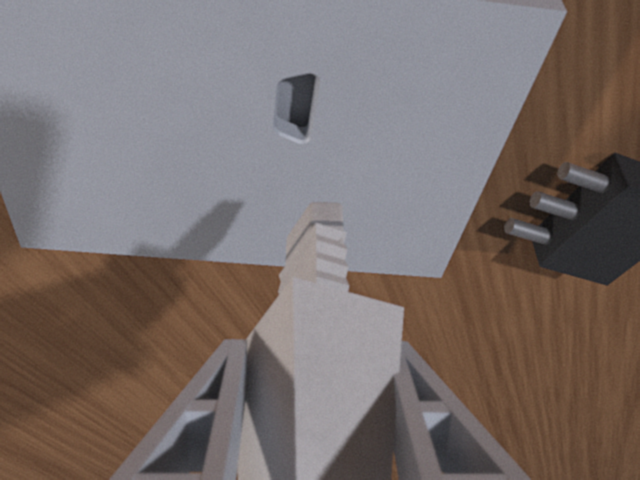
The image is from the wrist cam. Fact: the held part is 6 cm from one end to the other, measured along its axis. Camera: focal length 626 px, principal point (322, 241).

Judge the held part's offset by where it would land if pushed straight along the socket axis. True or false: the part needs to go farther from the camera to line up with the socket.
False
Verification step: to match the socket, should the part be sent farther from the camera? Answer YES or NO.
NO
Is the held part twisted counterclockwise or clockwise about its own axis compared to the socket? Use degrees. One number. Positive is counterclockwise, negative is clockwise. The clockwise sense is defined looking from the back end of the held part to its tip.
-18.2
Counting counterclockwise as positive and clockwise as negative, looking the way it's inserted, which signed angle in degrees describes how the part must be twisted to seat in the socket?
18.2°
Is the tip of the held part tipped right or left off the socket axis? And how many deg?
0.0°
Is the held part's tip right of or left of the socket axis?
Right
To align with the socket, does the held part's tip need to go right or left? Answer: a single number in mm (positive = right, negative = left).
-3.7
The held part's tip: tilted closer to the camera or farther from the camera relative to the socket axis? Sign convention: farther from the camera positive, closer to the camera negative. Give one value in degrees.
0.0
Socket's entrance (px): (295, 109)
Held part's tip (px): (311, 224)
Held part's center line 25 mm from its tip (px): (311, 329)
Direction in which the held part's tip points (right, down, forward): [-0.01, -0.77, 0.64]
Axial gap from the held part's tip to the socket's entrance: 29.5 mm
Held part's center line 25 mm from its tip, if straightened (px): (311, 329)
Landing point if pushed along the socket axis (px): (311, 129)
